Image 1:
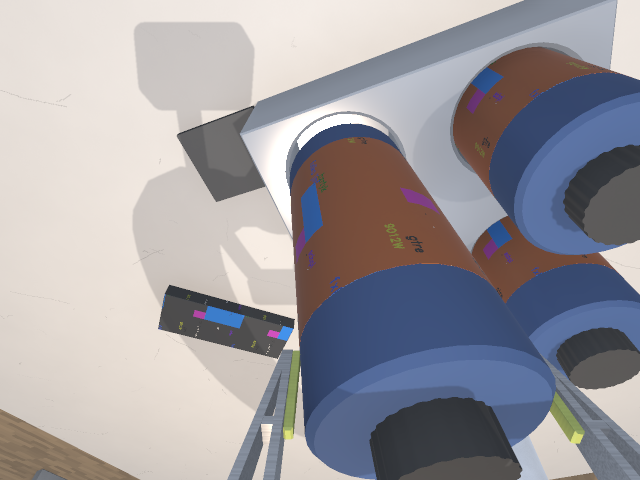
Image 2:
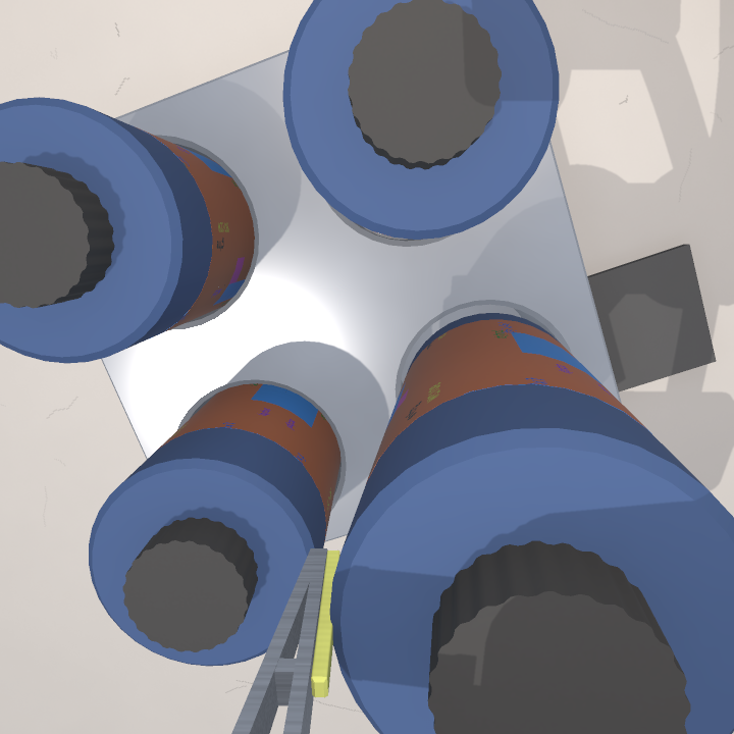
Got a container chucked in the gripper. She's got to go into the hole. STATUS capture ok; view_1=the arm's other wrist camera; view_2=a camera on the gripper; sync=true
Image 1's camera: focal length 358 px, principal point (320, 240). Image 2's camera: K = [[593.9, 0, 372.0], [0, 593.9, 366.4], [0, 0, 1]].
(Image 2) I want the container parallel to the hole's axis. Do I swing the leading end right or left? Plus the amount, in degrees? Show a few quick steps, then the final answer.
Leading end at (489, 397)
50 mm back along its center line: (499, 443)
If it were straight, that would be at (520, 445)
The difference has a component of 20.8 px left
At about 3.62 px/mm, that's 20.8 / 3.62 = 5.7 mm
Its rear end leans asin(5.7 / 50) = 7° that way, so its leading end points right
So: 7° left
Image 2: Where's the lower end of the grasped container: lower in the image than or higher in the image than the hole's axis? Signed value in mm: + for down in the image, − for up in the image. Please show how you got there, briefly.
Leading end at (489, 397), hole at (486, 390)
Gap along the axis ≈ 8.2 mm
Pushed straight in, it lands at (485, 391)
Its miss has a component of 1.1 px down in the image
Scale that way ≈ 2.6 px/mm
Offset = 1.1 / 2.6 = 0.4 mm
So: +0.4
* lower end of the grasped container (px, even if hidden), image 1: (346, 178)
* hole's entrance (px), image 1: (345, 172)
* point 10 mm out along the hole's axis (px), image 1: (346, 180)
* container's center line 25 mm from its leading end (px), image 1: (354, 202)
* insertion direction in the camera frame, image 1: [0.02, -0.59, 0.81]
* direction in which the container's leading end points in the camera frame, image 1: [-0.10, -0.60, 0.80]
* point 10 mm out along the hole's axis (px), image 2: (490, 397)
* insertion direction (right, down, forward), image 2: [0.02, -0.22, 0.98]
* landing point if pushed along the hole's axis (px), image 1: (345, 172)
